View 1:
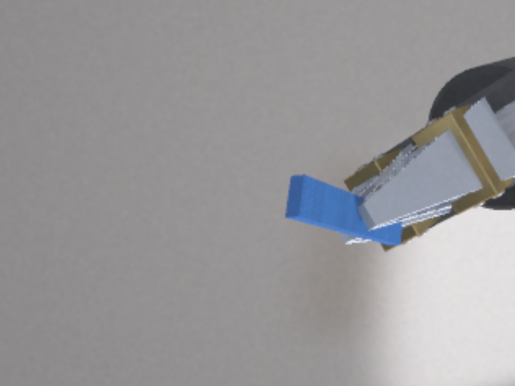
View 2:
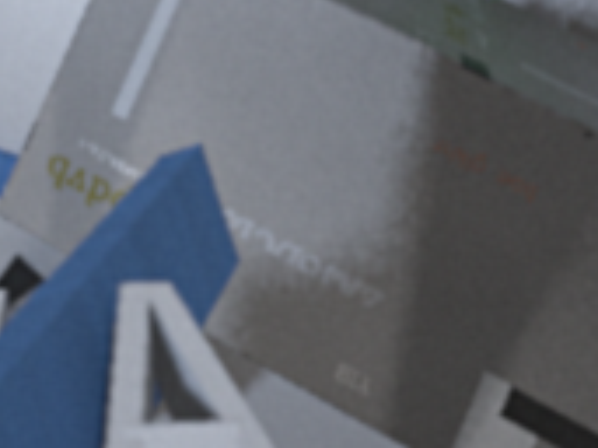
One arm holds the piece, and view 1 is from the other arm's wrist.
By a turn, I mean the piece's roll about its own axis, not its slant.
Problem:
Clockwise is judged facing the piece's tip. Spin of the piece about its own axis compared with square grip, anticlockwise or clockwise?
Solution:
clockwise
